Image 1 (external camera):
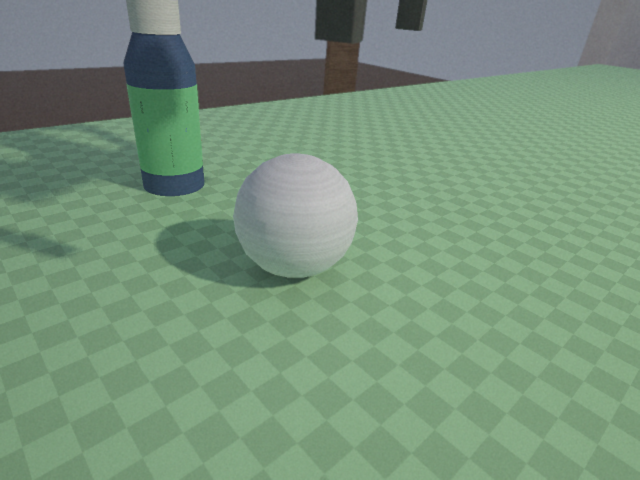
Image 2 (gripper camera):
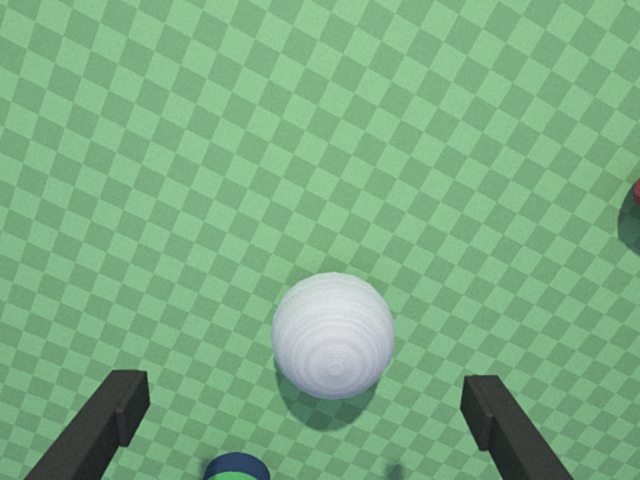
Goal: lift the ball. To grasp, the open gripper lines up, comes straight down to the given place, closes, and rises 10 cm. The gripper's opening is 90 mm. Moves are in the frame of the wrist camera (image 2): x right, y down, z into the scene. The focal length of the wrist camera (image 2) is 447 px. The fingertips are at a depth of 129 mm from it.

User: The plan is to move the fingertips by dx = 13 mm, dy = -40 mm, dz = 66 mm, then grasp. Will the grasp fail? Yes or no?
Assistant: Yes

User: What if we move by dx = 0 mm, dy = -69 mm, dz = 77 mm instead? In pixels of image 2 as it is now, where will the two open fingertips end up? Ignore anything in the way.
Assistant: (213, 182) and (408, 187)

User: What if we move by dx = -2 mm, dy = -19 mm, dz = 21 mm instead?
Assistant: (169, 308) and (436, 313)

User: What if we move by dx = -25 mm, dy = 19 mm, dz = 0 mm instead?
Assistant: (60, 452) and (374, 455)

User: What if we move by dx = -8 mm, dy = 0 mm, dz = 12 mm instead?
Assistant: (138, 374) and (423, 378)

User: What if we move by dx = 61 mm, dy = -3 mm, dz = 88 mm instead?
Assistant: (345, 320) and (529, 323)

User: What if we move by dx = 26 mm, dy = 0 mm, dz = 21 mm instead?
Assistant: (252, 366) and (518, 370)
